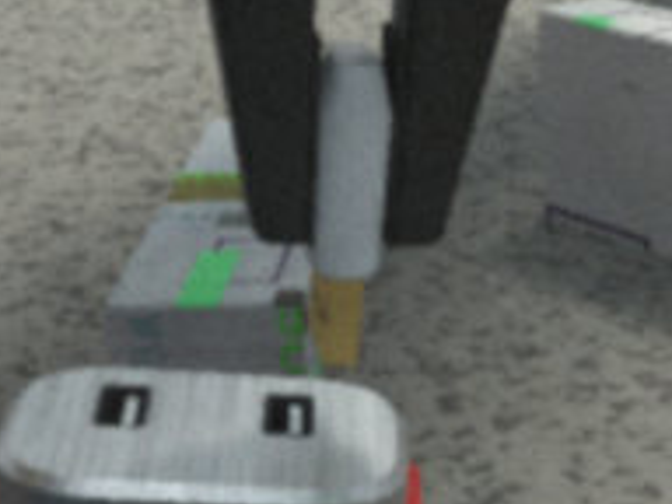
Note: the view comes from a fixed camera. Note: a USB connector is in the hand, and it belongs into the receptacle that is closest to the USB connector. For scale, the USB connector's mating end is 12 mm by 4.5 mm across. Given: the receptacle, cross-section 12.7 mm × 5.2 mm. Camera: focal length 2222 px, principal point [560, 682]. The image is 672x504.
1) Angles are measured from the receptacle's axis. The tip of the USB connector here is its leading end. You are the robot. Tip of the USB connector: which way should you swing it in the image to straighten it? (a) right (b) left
a

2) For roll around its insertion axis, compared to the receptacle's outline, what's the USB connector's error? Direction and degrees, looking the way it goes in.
Counterclockwise 10°

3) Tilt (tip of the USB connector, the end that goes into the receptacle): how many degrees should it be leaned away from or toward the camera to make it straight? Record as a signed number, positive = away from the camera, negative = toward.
-4°

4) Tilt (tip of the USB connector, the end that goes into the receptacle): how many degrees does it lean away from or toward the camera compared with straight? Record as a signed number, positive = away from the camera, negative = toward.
4°

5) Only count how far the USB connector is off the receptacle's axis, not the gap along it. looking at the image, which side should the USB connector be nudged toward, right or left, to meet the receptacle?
left

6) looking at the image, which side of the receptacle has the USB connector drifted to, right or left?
right

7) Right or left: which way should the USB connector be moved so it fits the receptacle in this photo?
left

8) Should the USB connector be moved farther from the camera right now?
No

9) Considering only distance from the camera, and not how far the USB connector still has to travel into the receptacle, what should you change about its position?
Move it closer to the camera
